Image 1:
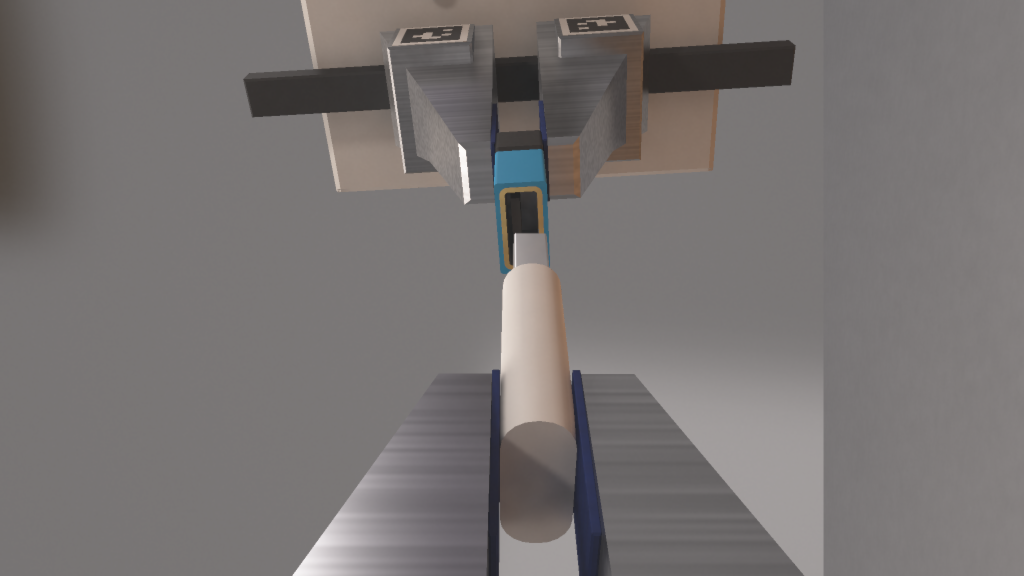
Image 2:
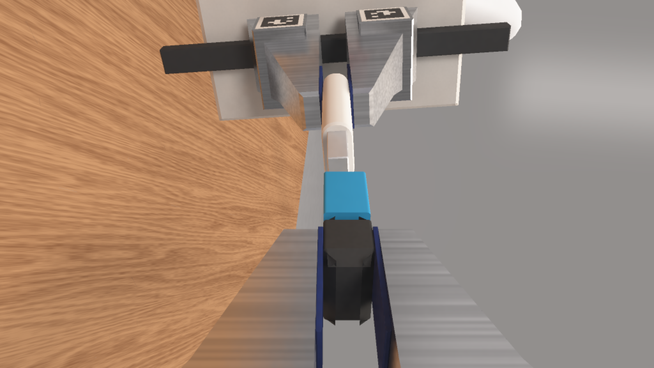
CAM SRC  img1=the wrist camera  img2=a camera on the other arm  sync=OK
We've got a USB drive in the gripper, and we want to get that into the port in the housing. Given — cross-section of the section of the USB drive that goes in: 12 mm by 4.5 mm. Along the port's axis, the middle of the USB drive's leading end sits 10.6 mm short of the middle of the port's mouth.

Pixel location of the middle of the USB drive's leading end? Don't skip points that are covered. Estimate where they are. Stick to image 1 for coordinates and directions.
x=529, y=271

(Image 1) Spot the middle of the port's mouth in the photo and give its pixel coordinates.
x=522, y=229

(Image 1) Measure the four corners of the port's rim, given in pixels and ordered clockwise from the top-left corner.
x=504, y=192, x=536, y=190, x=540, y=263, x=509, y=265

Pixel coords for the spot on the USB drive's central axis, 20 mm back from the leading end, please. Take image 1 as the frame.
x=532, y=351

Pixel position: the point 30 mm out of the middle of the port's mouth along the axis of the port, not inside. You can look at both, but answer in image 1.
x=526, y=341

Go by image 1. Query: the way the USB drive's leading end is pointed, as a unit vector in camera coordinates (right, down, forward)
[0.00, -0.50, 0.87]

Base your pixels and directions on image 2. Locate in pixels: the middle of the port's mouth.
x=343, y=205

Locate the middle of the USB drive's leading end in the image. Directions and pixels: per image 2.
x=339, y=181

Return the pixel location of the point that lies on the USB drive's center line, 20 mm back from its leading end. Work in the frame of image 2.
x=337, y=136

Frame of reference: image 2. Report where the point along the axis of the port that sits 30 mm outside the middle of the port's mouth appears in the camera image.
x=340, y=134

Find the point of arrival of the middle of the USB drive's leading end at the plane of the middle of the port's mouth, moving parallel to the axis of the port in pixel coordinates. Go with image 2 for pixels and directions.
x=340, y=210

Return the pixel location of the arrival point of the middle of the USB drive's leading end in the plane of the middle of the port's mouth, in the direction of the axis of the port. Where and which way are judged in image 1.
x=527, y=236

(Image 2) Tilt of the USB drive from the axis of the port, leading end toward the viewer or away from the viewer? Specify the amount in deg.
Away, 1.0°

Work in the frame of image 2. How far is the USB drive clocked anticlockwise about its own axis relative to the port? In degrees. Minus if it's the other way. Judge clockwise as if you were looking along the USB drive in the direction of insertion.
-3.9

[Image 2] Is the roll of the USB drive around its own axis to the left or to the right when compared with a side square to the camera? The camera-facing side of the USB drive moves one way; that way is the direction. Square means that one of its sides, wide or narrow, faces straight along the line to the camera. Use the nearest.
Left

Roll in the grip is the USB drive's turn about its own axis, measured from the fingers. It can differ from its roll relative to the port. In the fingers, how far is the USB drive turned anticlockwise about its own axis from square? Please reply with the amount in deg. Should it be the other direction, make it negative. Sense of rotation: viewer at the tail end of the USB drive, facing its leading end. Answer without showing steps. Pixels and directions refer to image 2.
0.0

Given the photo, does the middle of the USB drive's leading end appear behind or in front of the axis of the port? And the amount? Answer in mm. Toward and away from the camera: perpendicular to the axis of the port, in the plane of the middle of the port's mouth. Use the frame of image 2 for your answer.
Behind, 1.3 mm

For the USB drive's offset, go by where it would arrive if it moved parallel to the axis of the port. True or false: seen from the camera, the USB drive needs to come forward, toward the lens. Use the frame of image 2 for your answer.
True
